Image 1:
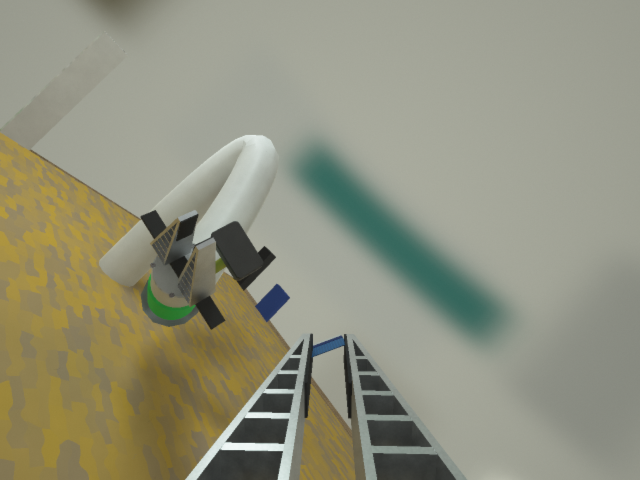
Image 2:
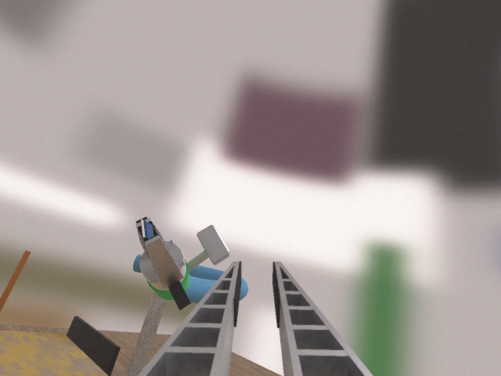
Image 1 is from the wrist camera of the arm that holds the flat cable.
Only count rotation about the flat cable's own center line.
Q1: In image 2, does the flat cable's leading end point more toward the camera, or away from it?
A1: toward
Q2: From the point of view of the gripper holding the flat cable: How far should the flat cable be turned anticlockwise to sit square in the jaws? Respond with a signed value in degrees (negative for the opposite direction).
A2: -20.0
